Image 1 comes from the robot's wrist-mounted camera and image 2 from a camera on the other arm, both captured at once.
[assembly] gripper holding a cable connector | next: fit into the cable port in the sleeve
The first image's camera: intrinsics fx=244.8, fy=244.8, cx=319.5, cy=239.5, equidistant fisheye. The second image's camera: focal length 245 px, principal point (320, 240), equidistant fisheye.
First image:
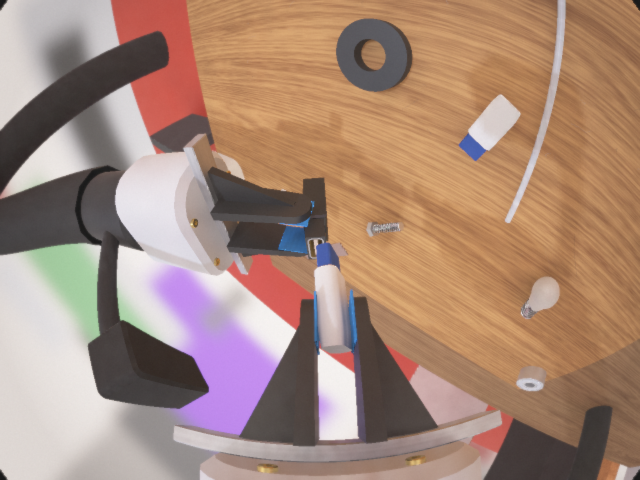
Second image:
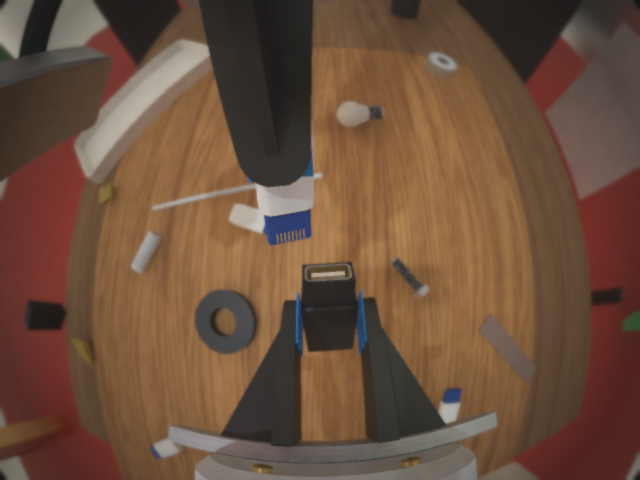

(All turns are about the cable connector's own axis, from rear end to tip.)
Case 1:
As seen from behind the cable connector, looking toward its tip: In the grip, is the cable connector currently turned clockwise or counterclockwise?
counterclockwise

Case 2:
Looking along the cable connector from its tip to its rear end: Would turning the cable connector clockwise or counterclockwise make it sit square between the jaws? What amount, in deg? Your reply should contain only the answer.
counterclockwise, 18 deg

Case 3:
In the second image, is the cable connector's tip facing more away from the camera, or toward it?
away
